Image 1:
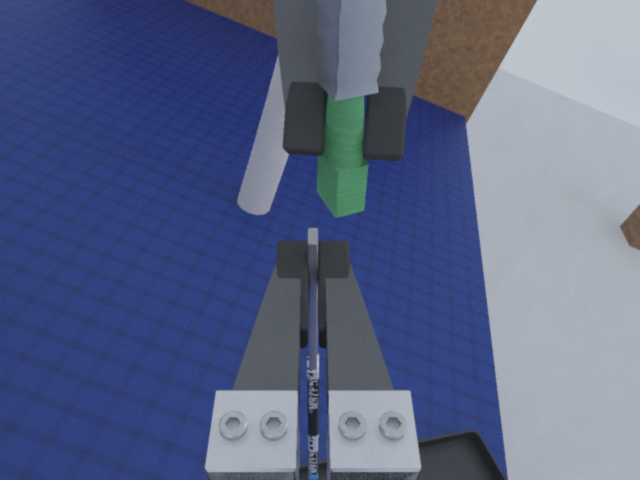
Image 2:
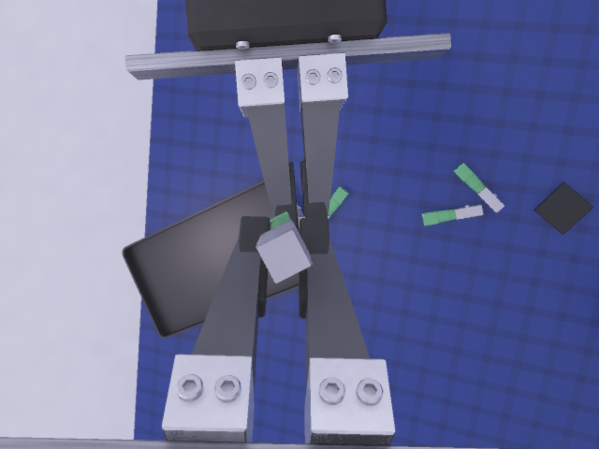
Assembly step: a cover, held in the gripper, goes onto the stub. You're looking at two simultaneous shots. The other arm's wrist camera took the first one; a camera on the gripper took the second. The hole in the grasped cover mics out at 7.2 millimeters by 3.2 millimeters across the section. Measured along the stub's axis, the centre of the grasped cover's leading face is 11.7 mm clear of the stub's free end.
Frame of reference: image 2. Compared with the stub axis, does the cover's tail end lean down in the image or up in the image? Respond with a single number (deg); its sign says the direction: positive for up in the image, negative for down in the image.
0
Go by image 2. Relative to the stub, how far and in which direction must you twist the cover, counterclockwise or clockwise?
Twist it 23° clockwise.
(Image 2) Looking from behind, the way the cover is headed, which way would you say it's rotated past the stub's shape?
Counterclockwise.
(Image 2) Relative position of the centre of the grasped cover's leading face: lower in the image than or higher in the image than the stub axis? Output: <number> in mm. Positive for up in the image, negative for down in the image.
-0.9
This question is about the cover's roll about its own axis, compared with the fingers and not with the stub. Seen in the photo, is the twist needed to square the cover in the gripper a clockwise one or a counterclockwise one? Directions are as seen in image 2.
It's a clockwise twist.
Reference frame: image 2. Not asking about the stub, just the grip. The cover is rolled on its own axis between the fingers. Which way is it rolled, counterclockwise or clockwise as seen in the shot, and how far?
Counterclockwise, 29°
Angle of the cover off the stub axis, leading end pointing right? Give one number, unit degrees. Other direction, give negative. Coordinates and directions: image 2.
1
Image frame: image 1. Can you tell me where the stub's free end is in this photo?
(313, 236)
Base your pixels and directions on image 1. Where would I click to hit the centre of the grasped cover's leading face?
(339, 201)
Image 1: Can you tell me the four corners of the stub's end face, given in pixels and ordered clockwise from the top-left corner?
(308, 228), (318, 228), (318, 244), (308, 244)
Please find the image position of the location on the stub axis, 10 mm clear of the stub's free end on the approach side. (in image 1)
(313, 207)
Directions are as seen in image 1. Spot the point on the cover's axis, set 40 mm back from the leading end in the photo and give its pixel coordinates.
(348, 47)
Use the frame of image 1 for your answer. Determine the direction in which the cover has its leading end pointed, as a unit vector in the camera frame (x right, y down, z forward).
[-0.01, 0.74, 0.67]
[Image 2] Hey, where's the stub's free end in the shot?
(302, 225)
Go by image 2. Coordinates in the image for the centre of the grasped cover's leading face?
(284, 231)
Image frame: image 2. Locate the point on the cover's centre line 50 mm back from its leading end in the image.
(284, 252)
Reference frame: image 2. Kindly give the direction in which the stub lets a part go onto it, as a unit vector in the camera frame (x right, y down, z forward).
[-0.03, -0.09, 1.00]
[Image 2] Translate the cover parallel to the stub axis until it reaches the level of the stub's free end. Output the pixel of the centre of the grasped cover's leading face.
(284, 228)
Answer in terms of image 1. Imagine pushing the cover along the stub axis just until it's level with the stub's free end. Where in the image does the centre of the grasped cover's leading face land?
(338, 235)
